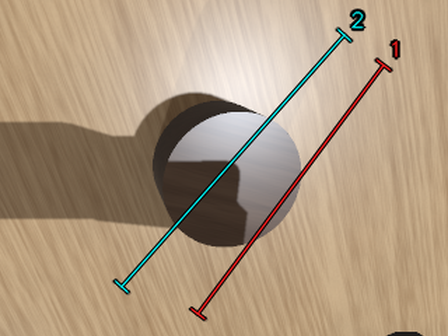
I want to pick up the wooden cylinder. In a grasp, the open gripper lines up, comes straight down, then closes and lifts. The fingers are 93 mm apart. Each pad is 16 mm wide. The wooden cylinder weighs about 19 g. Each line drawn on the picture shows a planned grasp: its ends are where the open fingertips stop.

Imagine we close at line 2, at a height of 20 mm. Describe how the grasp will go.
It's held firmly, and lifts cleanly.
